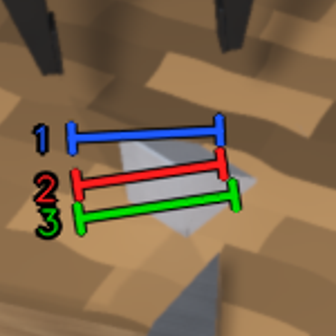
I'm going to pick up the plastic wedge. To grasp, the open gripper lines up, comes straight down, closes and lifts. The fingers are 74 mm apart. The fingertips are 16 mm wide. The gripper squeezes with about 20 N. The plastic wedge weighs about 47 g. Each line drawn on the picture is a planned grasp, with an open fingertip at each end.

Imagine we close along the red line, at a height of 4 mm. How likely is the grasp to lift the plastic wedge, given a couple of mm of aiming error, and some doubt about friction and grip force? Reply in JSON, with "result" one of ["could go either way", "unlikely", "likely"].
{"result": "unlikely"}
